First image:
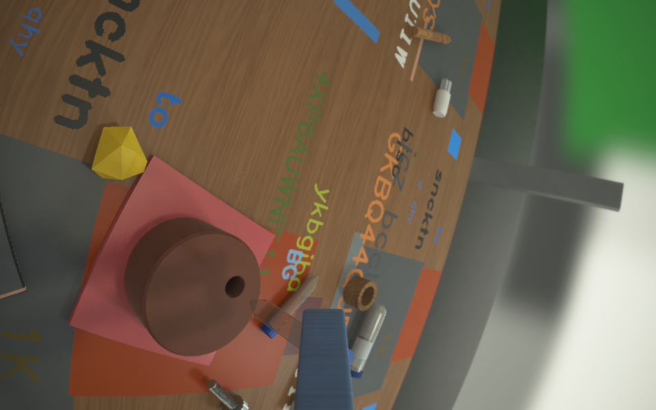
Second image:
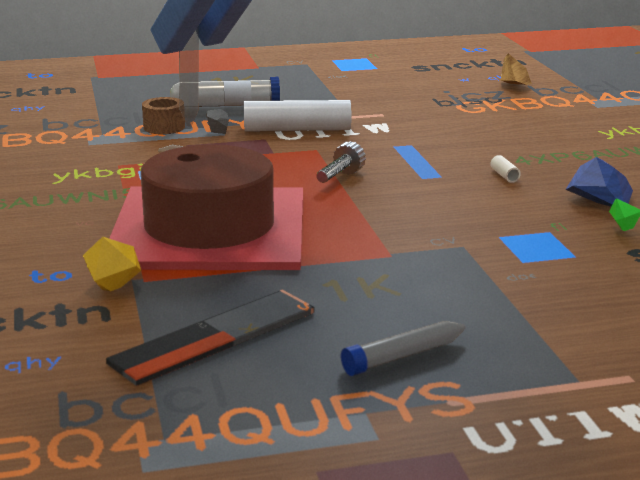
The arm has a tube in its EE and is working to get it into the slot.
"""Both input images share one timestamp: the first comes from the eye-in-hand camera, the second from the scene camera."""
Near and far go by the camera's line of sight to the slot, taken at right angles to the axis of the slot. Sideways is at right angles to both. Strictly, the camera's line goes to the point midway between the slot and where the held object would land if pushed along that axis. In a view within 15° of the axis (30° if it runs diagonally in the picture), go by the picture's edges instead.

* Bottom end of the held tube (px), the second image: [189, 125]
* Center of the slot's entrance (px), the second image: [188, 157]
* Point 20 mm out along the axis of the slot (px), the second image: [186, 122]
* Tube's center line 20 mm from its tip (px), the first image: [276, 319]
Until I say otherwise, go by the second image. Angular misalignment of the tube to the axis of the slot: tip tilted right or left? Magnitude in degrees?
2° left
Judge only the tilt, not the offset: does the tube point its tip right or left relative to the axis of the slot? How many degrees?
2° left
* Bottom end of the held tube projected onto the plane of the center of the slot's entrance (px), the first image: [231, 288]
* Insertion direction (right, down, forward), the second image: [-0.01, 0.91, 0.42]
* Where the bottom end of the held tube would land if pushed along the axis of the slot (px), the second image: [190, 158]
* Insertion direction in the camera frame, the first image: [-0.72, -0.19, 0.67]
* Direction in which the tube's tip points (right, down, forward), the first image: [-0.71, -0.23, 0.67]
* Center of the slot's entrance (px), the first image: [235, 287]
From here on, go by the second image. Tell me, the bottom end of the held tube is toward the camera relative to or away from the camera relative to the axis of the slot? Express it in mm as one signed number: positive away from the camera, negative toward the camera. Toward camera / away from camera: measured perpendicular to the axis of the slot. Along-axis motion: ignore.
-2
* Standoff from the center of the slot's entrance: 19 mm
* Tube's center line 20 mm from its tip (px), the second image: [189, 89]
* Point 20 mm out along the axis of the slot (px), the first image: [256, 301]
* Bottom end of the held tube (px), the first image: [251, 301]
